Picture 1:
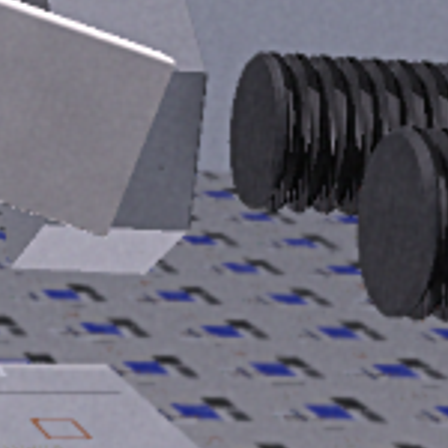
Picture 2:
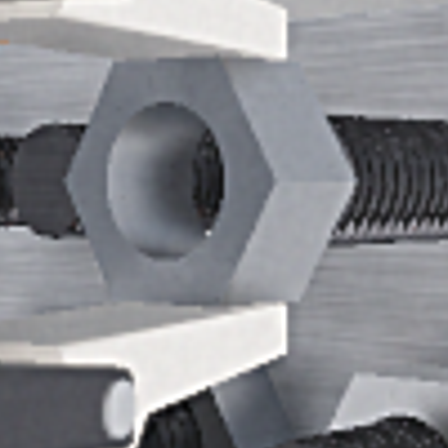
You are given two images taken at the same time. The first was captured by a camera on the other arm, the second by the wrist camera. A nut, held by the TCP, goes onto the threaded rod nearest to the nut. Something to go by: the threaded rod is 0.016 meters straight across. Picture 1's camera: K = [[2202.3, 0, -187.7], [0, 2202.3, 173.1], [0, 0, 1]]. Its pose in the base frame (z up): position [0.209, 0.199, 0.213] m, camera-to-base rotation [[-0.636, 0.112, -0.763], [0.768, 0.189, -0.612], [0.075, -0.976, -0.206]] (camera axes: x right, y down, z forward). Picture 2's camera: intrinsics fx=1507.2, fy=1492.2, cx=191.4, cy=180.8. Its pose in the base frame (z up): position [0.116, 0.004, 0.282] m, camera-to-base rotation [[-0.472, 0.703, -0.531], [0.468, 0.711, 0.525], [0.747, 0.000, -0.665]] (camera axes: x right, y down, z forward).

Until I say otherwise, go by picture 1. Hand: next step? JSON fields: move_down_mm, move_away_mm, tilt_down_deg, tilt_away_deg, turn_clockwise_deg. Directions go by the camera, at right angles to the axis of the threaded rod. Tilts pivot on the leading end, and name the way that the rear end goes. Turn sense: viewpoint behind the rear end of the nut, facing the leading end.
{"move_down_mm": 0.0, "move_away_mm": 0.0, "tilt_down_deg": 0, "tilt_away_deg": 0, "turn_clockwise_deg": 0}
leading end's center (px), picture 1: (163, 125)
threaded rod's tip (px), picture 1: (251, 130)
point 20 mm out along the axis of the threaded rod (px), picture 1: (49, 119)
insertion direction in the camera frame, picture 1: [0.99, 0.05, 0.11]
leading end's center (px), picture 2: (247, 181)
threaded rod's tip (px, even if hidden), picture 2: (296, 180)
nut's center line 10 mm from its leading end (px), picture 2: (187, 181)
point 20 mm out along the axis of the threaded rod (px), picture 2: (179, 180)
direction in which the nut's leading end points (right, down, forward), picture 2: [0.66, 0.00, 0.75]
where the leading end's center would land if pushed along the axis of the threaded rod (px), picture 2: (296, 181)
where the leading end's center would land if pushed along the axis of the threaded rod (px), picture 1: (252, 130)
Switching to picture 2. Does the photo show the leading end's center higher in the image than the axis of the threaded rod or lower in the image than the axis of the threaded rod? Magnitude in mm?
0.0 mm
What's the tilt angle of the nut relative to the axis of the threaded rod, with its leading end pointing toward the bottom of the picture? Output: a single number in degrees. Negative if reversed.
0.0
